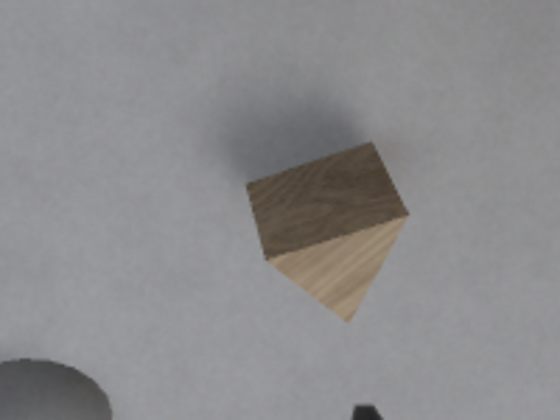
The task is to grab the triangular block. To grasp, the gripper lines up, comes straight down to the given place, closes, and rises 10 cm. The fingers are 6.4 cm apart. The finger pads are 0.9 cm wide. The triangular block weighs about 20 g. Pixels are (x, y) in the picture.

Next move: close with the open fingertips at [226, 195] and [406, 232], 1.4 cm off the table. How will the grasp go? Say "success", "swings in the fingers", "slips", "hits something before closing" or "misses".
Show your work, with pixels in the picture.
Way in: clear.
The fingers overlap it by 2.9 cm from their tips.
Width at the pads: 3.4 cm
Once gripped, the pads press on it head-on.
Weight: about 20 g
Center of mass: [325, 227], 0.7 cm horizontally from the middle of where it's gripped
The pads can hold that.
Answer: success
